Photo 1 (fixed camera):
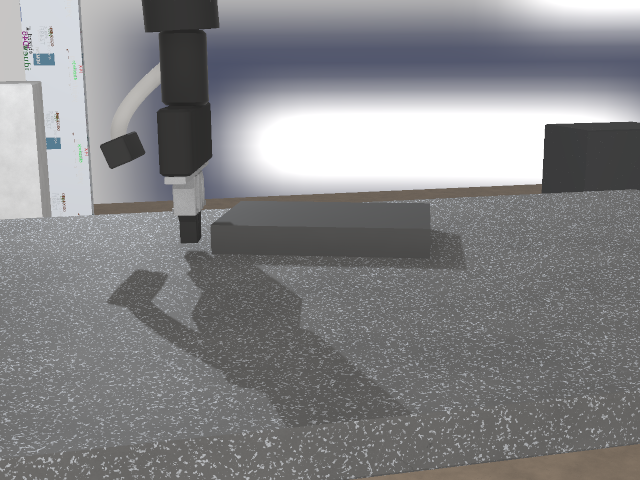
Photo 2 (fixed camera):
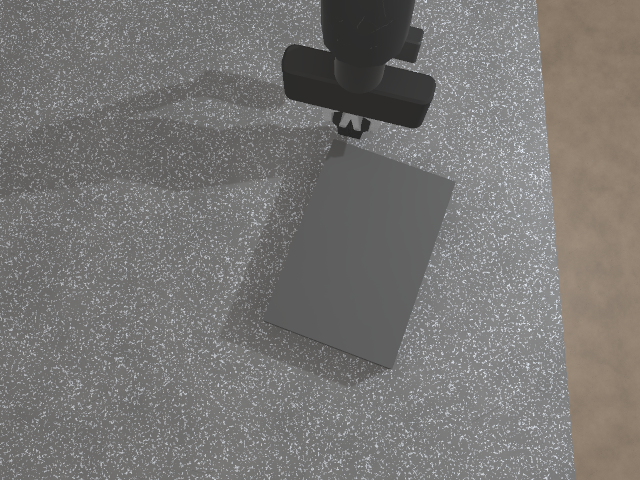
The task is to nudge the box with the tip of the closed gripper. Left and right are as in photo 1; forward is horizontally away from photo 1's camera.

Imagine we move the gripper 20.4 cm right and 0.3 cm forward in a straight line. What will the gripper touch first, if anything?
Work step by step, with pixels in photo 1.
Path of the gripper's tip: (191, 240) to (420, 237)
Height above the table: 0.9 cm to 0.9 cm
After 1.3 cm, a finger hits the box at (211, 225).
Answer: The box
